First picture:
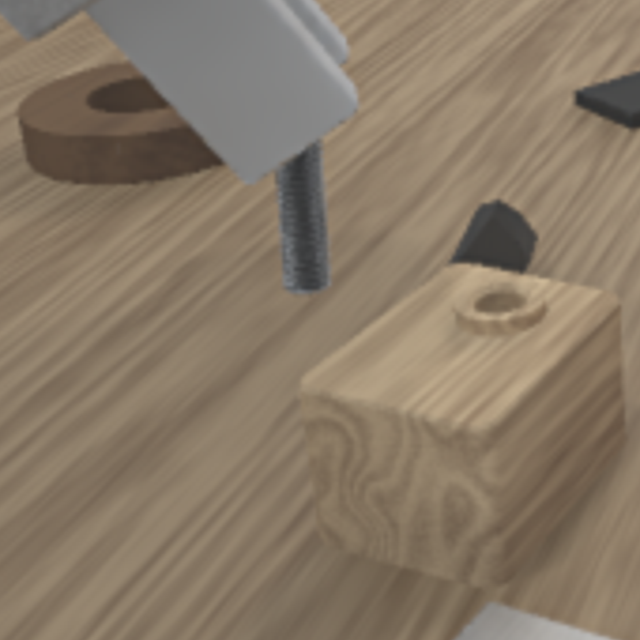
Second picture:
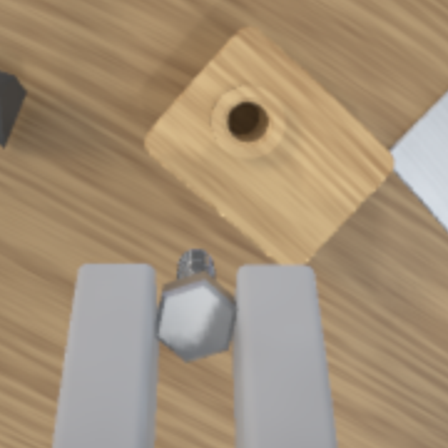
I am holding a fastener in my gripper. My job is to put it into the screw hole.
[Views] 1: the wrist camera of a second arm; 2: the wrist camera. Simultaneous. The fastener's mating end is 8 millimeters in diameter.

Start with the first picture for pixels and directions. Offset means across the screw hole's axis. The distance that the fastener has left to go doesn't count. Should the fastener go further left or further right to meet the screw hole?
right
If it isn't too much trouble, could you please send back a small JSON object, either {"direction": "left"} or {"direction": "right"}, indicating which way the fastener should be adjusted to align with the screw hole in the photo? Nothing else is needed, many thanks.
{"direction": "right"}
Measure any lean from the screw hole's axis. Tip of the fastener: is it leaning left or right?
Left.
